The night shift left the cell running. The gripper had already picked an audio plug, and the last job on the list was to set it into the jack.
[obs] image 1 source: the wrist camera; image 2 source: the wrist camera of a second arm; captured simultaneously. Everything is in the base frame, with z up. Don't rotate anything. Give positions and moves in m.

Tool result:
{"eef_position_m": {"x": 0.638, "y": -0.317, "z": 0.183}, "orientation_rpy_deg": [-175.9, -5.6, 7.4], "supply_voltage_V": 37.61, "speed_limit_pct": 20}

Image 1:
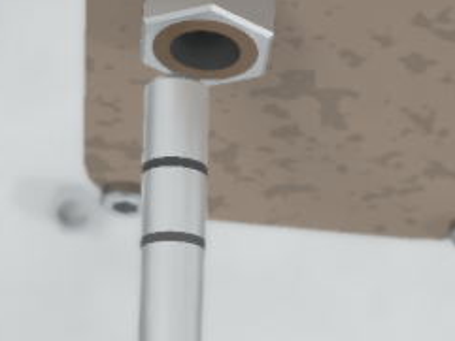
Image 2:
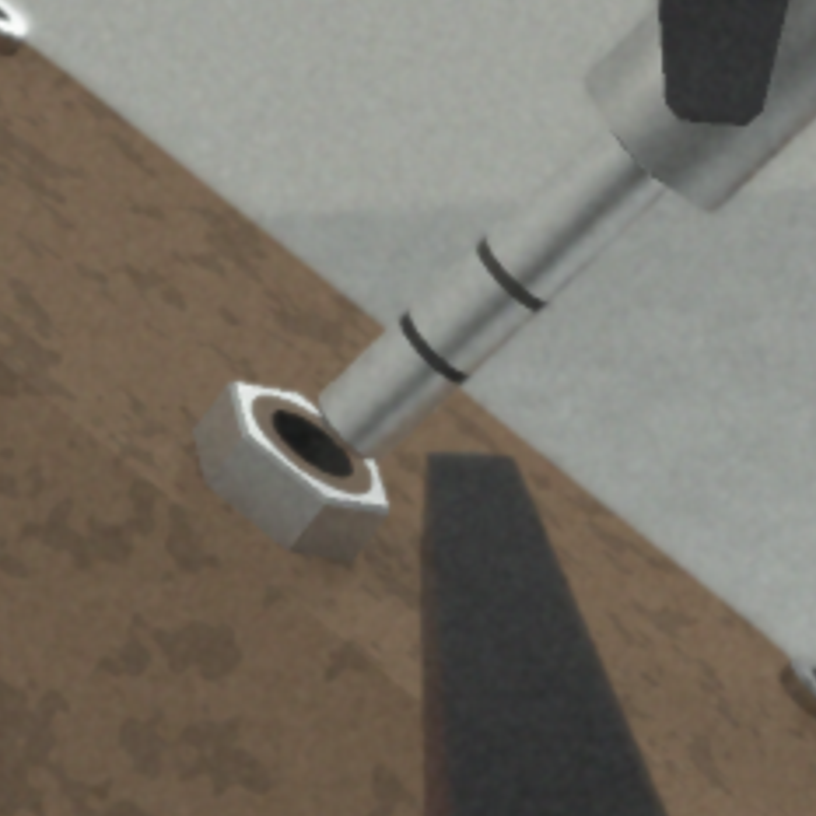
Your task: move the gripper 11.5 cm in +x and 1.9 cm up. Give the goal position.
{"x": 0.753, "y": -0.317, "z": 0.202}
